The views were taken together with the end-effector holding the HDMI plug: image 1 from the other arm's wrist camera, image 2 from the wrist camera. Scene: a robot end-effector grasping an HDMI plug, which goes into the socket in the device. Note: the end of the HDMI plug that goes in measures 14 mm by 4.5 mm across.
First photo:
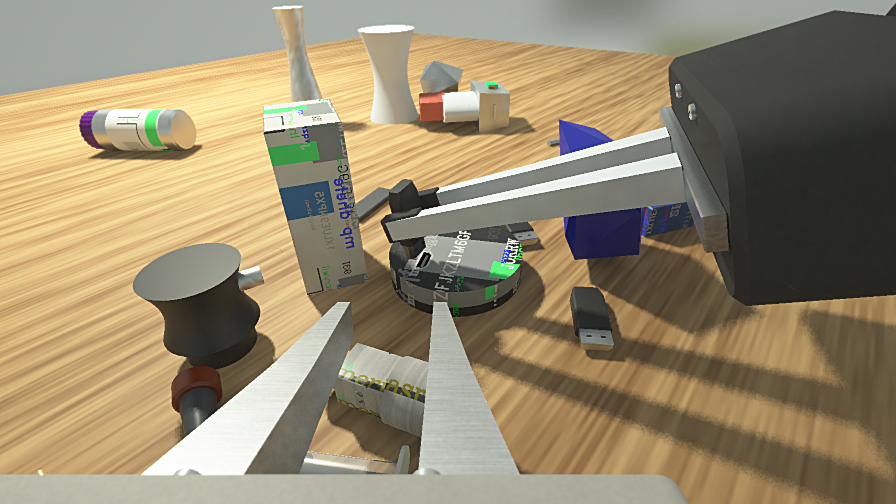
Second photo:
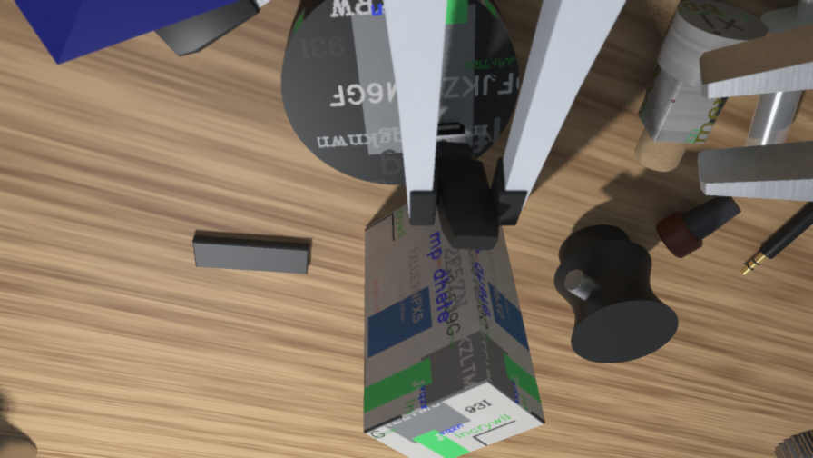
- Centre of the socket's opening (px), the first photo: (424, 260)
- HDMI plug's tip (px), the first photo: (417, 251)
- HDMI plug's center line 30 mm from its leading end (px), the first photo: (404, 202)
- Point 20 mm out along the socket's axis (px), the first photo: (422, 227)
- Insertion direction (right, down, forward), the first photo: [0.03, 0.83, 0.56]
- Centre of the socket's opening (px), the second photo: (442, 129)
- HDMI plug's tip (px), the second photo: (451, 146)
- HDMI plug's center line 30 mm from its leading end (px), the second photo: (468, 218)
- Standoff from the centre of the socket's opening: 0.6 cm
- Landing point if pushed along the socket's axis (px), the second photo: (449, 135)
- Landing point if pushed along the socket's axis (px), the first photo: (418, 261)
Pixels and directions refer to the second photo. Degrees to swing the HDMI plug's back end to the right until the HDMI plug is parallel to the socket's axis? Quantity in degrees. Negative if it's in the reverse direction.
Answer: -4
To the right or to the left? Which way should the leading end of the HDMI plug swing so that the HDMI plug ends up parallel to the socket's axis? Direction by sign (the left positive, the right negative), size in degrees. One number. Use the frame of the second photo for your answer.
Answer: -4
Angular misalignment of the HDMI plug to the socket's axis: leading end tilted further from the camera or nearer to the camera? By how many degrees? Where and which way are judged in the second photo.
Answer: Nearer, 8°
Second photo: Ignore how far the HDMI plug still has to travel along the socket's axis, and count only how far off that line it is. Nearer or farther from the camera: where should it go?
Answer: nearer
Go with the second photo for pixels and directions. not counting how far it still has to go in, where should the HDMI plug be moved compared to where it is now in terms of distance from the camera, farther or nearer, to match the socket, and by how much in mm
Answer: nearer, 3 mm
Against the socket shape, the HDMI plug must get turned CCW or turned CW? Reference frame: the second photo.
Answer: CCW
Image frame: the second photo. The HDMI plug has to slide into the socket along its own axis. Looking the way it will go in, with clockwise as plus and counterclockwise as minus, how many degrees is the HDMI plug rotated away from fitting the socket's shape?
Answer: +16°
